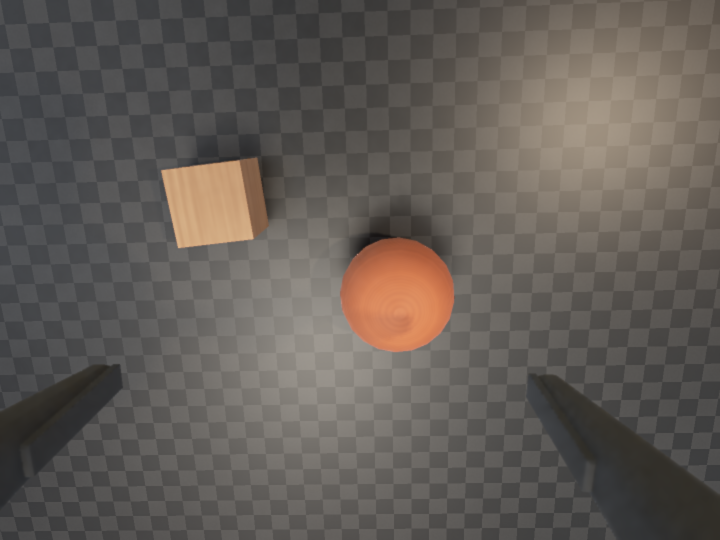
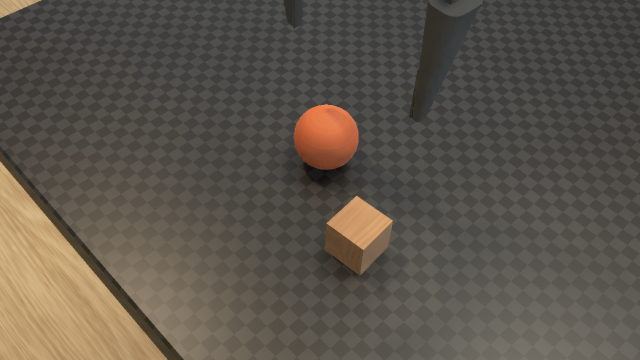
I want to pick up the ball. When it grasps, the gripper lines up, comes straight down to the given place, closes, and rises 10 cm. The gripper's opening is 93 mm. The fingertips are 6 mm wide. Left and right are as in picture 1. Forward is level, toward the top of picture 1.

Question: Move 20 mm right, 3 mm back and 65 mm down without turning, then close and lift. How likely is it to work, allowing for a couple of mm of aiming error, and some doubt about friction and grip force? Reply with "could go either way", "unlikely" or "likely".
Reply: could go either way

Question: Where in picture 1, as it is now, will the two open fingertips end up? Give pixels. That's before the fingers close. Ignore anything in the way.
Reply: (266, 301) and (528, 307)

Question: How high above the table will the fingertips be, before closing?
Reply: 31 mm

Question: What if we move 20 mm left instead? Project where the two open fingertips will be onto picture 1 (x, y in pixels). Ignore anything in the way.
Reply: (36, 374) and (438, 383)

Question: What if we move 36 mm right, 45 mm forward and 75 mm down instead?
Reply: (312, 161) and (577, 165)

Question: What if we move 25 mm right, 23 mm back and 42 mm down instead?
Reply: (270, 382) and (559, 389)
